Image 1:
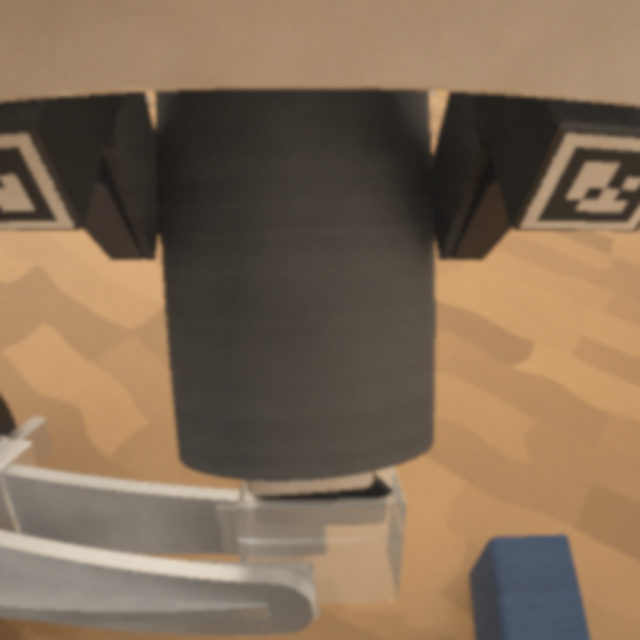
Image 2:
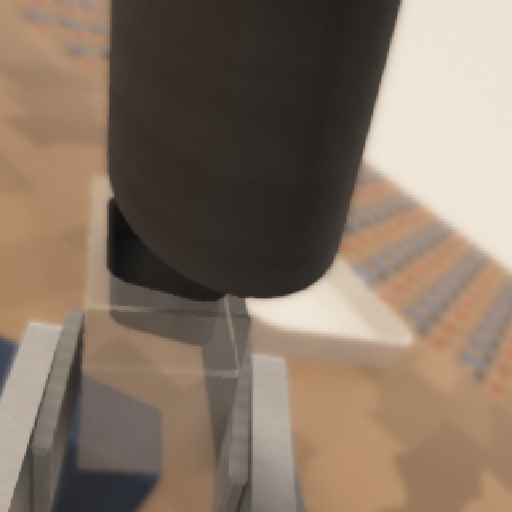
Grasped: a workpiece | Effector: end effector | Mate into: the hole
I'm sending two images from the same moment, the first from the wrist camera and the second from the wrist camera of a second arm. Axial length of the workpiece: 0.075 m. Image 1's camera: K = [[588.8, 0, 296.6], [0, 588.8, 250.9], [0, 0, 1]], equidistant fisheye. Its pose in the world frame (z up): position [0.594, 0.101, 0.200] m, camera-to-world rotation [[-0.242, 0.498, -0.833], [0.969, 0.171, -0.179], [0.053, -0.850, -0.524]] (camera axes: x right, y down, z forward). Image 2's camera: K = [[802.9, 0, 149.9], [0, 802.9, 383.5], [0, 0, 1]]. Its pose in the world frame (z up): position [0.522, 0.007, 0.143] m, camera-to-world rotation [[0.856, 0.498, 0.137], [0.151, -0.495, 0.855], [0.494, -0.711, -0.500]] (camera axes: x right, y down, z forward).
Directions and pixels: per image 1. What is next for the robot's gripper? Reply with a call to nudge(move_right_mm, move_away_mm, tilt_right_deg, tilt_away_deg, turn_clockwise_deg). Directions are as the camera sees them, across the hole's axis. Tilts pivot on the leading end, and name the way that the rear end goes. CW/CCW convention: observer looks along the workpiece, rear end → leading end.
nudge(2.2, 5.1, 2, -2, 4)
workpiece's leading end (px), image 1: [308, 481]
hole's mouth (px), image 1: [320, 482]
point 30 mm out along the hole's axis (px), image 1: [323, 328]
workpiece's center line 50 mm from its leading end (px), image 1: [297, 191]
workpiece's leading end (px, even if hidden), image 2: [212, 224]
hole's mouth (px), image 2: [163, 236]
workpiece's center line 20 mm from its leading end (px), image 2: [236, 35]
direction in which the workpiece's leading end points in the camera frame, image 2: [-0.06, 0.74, 0.67]
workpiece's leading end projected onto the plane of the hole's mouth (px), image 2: [208, 250]
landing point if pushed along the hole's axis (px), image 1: [308, 496]
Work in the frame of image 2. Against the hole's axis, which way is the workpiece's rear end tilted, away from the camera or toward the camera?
toward
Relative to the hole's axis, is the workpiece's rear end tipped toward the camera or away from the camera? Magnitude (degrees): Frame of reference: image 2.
toward, 3°
